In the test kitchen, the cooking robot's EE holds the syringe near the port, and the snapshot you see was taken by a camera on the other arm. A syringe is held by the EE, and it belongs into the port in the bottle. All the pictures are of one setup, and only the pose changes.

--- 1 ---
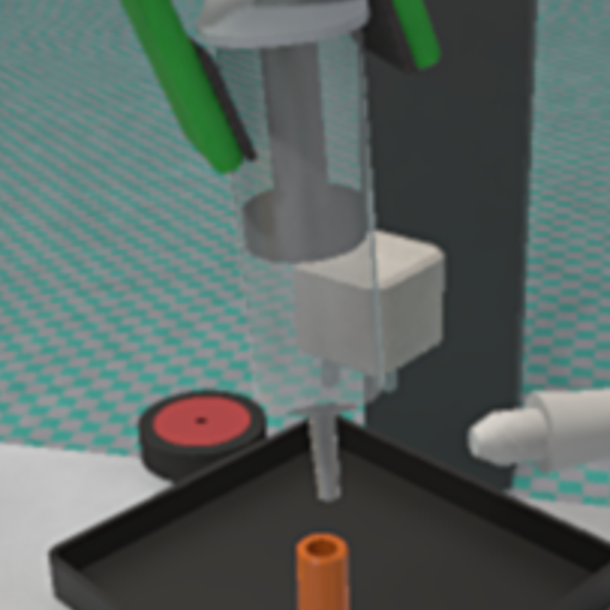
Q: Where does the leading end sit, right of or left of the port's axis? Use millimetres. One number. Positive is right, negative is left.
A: 2

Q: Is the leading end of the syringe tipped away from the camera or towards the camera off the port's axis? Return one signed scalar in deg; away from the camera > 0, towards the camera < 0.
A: 1

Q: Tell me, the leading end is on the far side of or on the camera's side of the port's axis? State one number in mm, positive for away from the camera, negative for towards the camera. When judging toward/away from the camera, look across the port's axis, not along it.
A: 2

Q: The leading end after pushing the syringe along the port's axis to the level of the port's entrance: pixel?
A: (330, 540)

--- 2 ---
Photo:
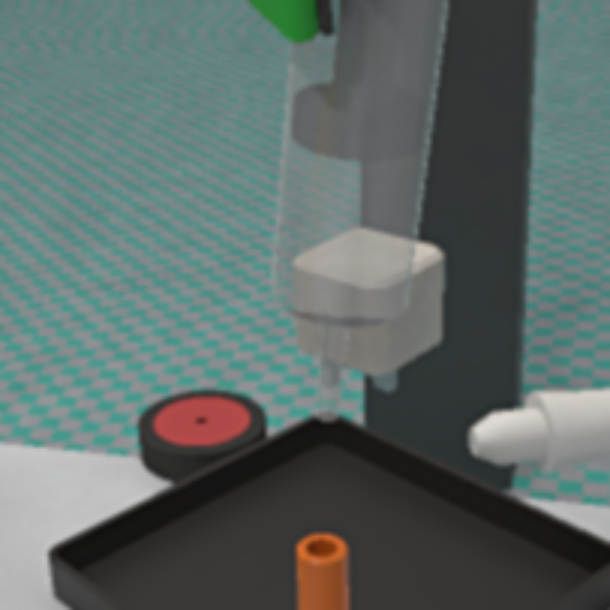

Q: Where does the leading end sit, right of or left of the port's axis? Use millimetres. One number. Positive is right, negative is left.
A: 2

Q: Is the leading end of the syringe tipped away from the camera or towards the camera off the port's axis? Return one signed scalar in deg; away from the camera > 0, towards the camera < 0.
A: 2

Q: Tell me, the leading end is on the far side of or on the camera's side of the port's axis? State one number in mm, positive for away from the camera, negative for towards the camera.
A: -1

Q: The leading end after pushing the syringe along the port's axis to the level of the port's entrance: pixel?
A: (330, 550)

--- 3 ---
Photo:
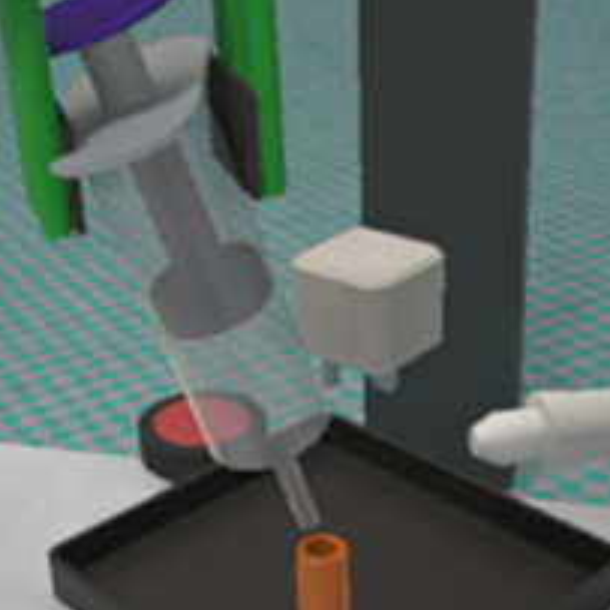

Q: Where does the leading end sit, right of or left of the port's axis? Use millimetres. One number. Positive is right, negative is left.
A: -2

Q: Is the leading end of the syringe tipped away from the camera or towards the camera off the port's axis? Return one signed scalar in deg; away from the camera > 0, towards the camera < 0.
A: 6

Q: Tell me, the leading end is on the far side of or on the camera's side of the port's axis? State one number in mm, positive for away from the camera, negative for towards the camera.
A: 7

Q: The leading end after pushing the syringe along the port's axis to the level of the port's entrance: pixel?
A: (310, 525)

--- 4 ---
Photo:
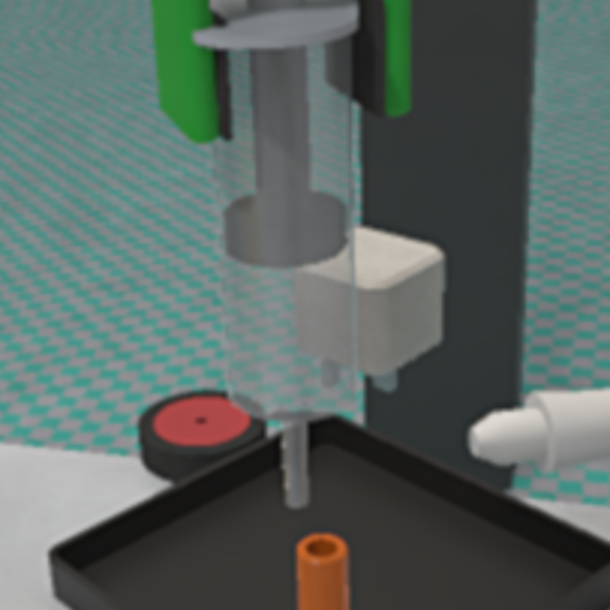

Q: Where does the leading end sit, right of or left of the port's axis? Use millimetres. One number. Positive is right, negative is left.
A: -4

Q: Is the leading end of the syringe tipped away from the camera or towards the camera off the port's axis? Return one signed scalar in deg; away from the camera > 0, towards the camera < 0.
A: 0

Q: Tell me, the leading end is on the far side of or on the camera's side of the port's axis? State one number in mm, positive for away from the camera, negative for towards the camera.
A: 1

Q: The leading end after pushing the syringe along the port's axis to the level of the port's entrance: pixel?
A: (299, 544)
